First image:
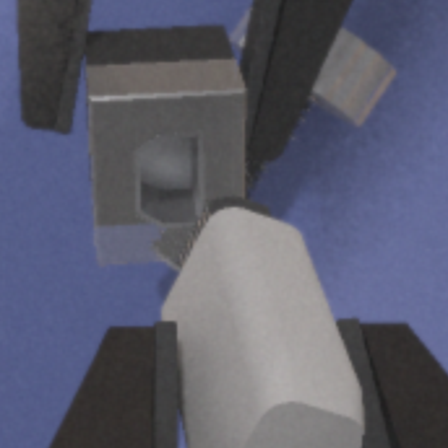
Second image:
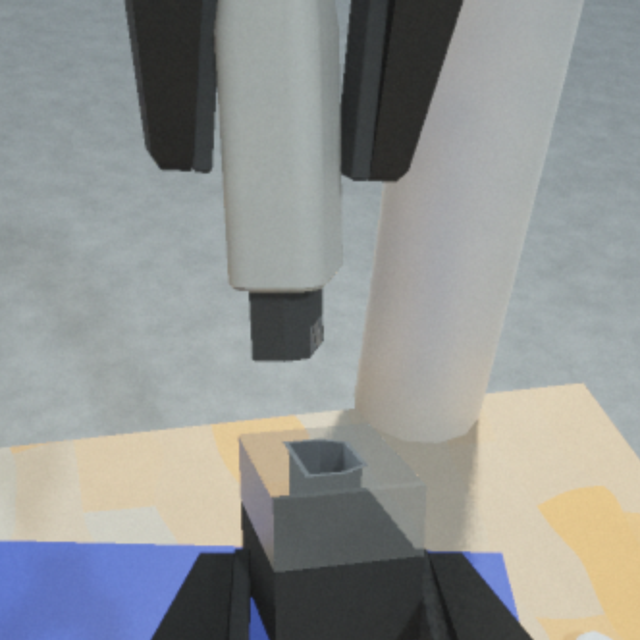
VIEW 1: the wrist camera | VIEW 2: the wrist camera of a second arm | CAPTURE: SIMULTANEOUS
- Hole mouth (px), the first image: (169, 181)
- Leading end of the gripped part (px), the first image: (219, 237)
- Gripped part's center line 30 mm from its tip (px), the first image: (260, 379)
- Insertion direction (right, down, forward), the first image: [-0.08, -0.49, 0.87]
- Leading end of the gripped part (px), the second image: (290, 349)
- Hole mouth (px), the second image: (325, 456)
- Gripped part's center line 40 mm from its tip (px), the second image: (278, 23)
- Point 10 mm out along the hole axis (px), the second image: (325, 387)
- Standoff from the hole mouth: 15.6 mm
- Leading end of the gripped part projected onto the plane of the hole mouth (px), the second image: (292, 459)
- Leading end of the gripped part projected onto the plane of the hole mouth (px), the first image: (205, 179)
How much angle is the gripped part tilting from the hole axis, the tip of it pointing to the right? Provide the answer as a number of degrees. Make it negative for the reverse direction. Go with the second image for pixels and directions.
1
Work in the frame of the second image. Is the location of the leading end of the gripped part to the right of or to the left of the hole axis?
Left
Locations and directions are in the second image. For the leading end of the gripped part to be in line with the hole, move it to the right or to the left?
Right
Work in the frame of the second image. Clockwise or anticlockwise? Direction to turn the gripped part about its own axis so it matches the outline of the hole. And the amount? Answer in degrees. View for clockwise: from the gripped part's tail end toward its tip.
Anticlockwise, 25 degrees
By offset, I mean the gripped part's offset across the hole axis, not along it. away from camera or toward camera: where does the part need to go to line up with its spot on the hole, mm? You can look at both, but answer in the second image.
away from camera, 1.1 mm
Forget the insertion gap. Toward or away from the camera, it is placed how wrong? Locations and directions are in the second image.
Too much toward the camera
